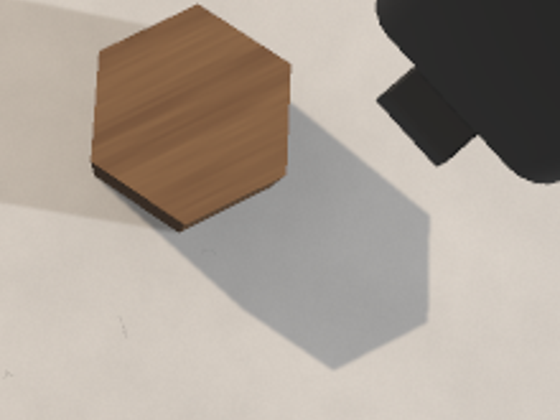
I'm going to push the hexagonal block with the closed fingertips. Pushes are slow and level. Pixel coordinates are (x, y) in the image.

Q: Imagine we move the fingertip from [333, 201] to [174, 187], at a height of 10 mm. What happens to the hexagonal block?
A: It slides, and turns clockwise by about 45° (seen from above).
